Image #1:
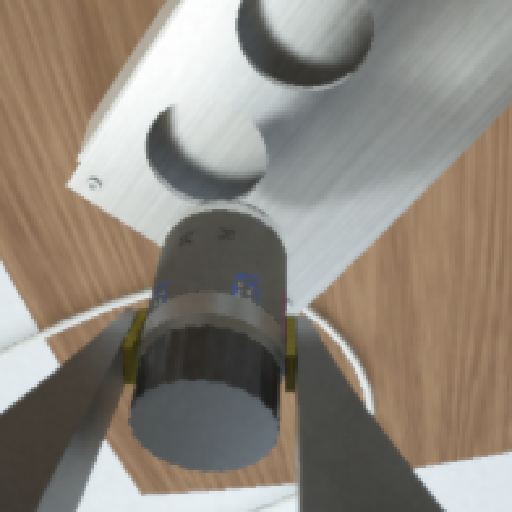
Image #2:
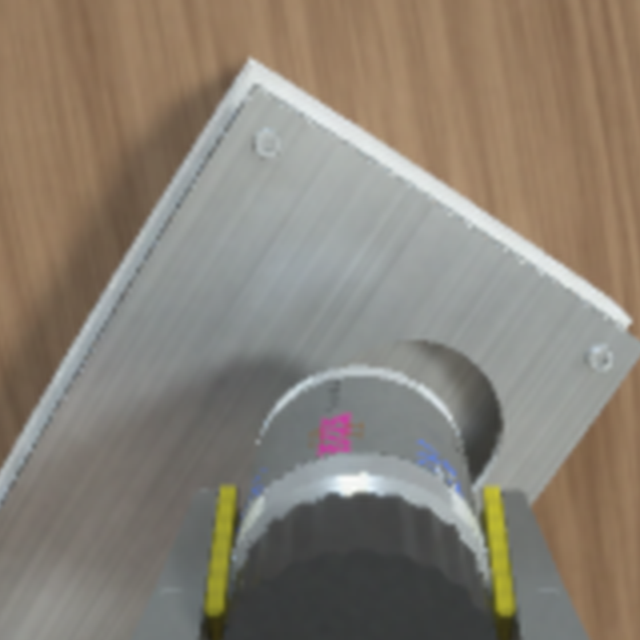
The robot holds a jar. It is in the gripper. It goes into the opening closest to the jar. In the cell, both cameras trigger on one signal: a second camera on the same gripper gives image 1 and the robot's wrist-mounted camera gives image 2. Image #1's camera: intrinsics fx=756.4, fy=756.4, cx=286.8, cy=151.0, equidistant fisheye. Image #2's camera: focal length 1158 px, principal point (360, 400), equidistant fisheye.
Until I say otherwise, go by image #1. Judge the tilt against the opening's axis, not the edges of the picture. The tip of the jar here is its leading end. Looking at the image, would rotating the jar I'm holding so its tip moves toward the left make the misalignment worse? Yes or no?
Yes

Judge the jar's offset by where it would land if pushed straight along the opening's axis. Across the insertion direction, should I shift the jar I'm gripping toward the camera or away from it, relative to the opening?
I should shift it toward the camera.

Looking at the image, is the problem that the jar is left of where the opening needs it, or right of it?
It's right of it.
